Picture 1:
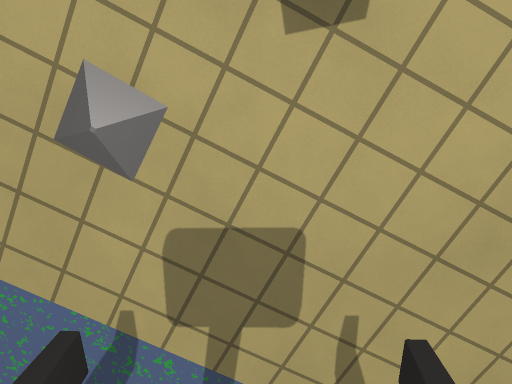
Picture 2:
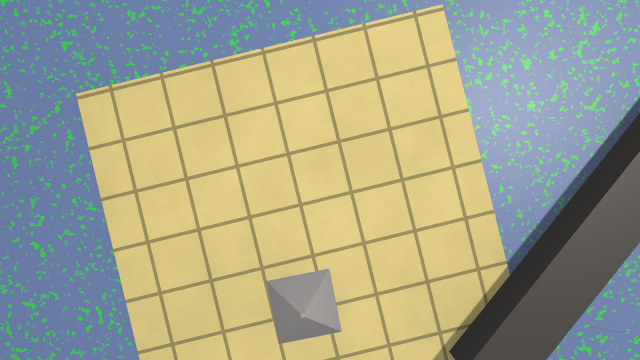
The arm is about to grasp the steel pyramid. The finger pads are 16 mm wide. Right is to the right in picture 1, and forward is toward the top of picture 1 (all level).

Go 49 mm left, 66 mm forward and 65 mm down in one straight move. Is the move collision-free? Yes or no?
No
